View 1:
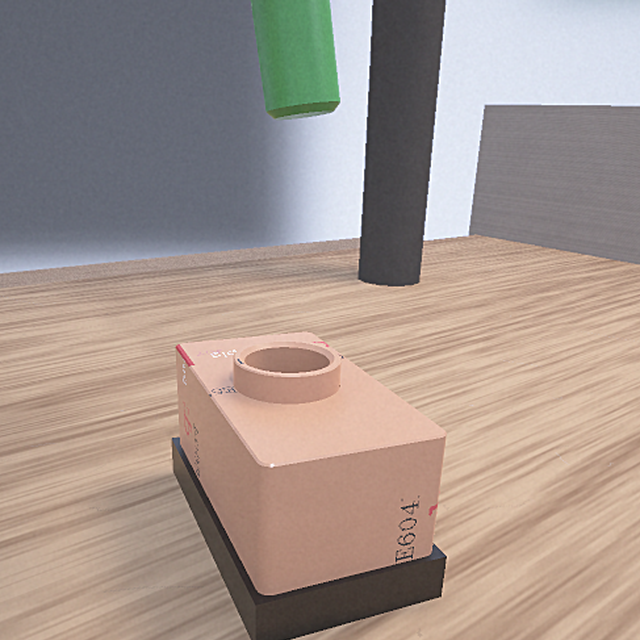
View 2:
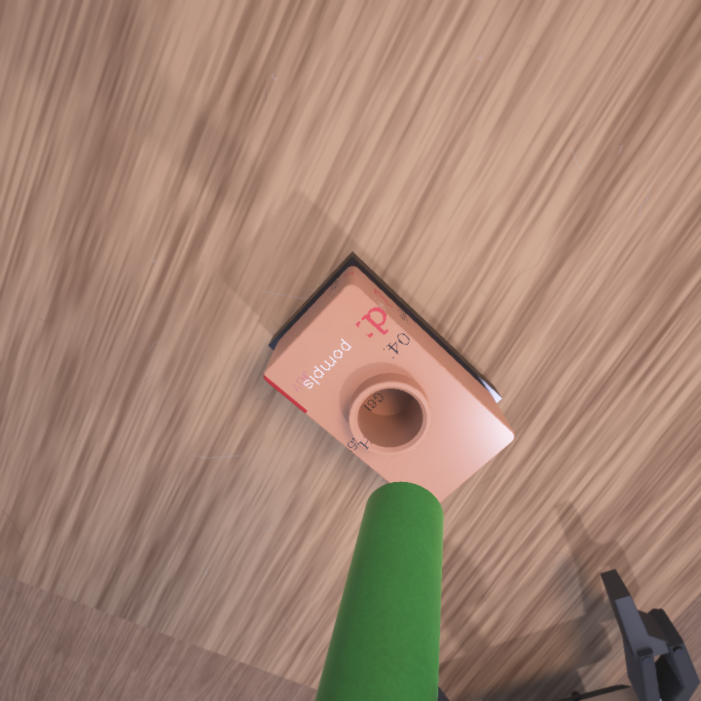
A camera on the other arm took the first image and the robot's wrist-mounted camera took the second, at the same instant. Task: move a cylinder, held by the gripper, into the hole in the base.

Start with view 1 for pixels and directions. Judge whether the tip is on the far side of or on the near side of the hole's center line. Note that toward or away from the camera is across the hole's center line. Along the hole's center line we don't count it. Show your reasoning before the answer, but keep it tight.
View 1: tip at (304, 115), hole at (287, 356)
View 2: tip at (404, 510), hole at (390, 420)
Let g be the gap along the axis, d the offset away from view 1's camera, and s the offset to the right in view 1
s ≈ 3.0 mm
In view 1 it looks 63.7 mm out along the axis: 0.94 g + 0.33 d = 63.7
In view 2 it looks 23.0 mm out along the axis: 0.46 g - 0.85 d - 0.26 s = 23.0
Solving: g = 65.2 mm, d = 7.3 mm
So: far side
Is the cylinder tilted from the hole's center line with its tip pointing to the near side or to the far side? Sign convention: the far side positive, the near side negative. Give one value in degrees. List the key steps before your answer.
If it were straight, the cylinder would be seen about 90° from end-on
It's seen about 94° from end-on
Its tail end leans 94 - 90 = 4° to the far side, so its tip points to the near side
So: -4
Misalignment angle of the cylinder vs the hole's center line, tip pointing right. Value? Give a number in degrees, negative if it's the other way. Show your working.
Tip at (304, 115)
20 mm back along its center line: (294, 31)
If it were straight, that would be at (306, 29)
The difference has a component of 12.6 px left
At about 3.94 px/mm, that's 12.6 / 3.94 = 3.2 mm
Its tail end leans asin(3.2 / 20) = 9° that way, so its tip points right
So: 9
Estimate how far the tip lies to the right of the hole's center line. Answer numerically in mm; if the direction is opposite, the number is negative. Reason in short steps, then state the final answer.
Tip at (304, 115), hole at (287, 356)
Gap along the axis ≈ 65.0 mm
Pushed straight in, it lands at (297, 348)
Its miss has a component of 10.2 px right
Scale that way ≈ 3.36 px/mm
Offset = 10.2 / 3.36 = 3.0 mm
So: 3.0
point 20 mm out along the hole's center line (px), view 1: (288, 289)
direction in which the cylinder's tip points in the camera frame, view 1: [0.12, 0.94, 0.33]
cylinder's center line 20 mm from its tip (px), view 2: (396, 567)
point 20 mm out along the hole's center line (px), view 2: (393, 447)
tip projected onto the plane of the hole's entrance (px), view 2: (390, 401)
